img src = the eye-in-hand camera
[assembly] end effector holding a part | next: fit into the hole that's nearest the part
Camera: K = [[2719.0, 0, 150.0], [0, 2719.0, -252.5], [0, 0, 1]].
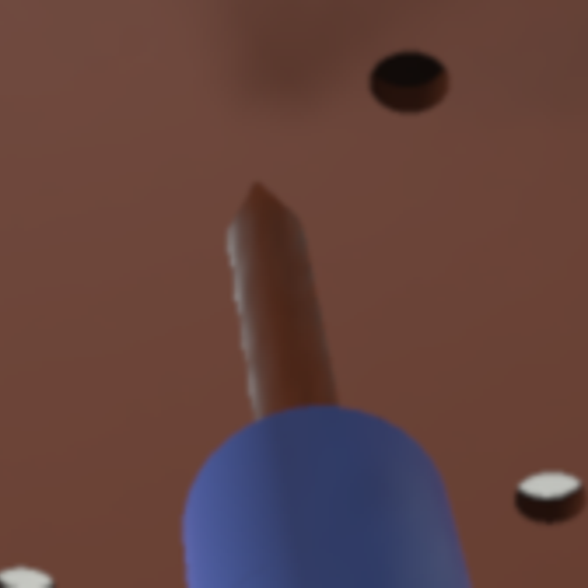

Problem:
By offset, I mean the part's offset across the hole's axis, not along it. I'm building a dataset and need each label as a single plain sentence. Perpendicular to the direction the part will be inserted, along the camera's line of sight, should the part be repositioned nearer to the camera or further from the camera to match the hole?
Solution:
It should be repositioned nearer to the camera.
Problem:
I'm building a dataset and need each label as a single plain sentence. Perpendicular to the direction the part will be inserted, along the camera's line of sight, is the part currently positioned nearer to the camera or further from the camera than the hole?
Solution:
It is positioned further from the camera.
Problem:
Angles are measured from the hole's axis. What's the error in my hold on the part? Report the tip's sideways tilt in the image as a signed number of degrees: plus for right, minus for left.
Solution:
-6°
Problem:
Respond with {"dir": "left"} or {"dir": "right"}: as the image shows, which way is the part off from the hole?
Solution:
{"dir": "left"}
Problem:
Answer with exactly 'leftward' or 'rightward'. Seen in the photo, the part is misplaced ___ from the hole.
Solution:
leftward
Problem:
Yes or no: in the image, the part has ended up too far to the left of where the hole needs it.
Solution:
Yes
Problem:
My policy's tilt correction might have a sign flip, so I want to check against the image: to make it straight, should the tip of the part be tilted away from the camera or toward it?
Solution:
The tip should be tilted toward the camera.
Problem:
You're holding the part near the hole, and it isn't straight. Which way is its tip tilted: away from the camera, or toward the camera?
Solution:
away
